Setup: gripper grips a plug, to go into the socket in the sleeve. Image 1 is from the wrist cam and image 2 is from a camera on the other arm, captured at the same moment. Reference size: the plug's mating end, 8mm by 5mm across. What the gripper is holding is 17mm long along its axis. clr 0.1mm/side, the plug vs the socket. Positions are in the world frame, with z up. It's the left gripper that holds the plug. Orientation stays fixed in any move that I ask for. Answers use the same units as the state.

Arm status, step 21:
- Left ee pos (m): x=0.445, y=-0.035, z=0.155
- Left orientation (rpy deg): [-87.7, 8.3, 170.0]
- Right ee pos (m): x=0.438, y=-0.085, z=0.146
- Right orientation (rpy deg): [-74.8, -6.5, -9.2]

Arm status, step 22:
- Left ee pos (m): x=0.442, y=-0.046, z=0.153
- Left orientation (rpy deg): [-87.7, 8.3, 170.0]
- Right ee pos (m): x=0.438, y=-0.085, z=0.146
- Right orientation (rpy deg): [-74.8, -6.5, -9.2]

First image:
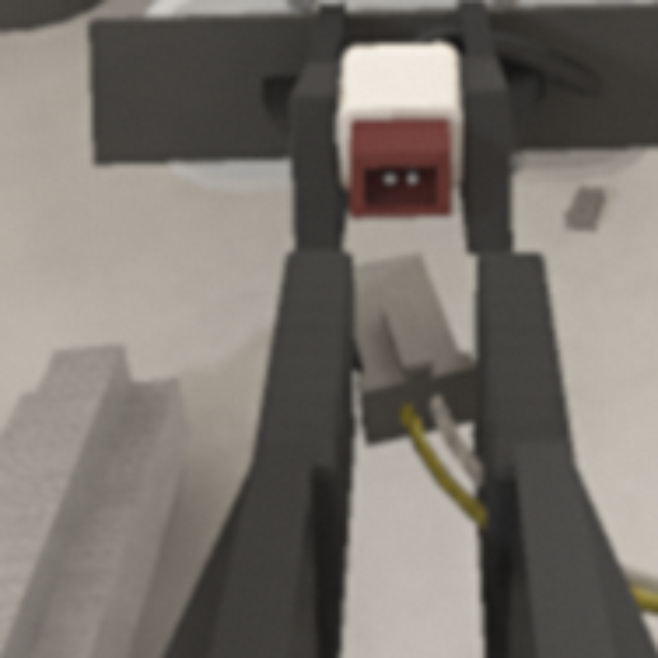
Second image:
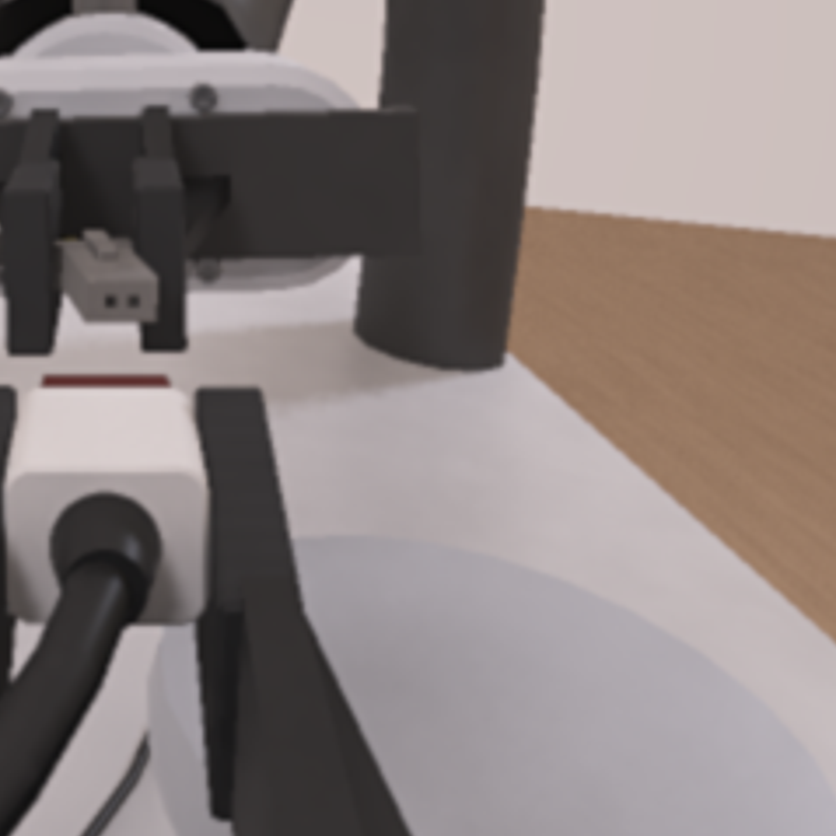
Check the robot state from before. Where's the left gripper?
x=0.442, y=-0.046, z=0.153

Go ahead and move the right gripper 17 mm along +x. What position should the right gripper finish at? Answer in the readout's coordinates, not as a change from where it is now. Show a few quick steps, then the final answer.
Now at x=0.438, y=-0.085, z=0.146
Move by x=0.017, y=0.000, z=0.000
x: 0.438 + 0.017 = 0.455
y: -0.085 + 0.000 = -0.085
z: 0.146 + 0.000 = 0.146
=> x=0.455, y=-0.085, z=0.146
